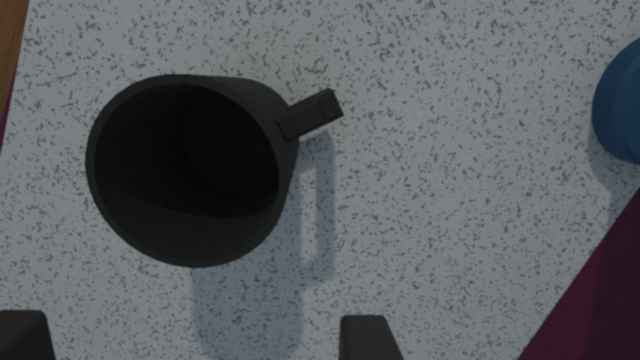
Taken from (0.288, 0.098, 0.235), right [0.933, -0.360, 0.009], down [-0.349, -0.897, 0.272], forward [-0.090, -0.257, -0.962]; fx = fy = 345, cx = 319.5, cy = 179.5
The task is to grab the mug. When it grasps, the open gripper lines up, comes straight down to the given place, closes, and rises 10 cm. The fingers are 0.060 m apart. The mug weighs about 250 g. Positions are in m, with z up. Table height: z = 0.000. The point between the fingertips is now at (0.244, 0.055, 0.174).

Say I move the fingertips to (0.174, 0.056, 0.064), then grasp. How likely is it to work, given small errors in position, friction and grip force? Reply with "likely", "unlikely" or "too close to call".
unlikely

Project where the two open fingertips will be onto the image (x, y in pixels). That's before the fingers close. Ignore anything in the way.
(90, 236) and (203, 238)

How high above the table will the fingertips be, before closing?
0.064 m
